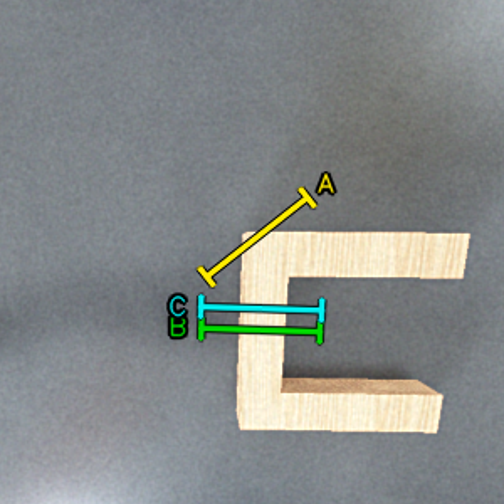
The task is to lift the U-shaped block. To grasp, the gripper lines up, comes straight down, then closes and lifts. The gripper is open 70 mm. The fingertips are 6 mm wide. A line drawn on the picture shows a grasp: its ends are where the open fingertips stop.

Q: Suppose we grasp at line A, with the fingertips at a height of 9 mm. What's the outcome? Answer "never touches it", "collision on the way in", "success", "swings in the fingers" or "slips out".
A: slips out
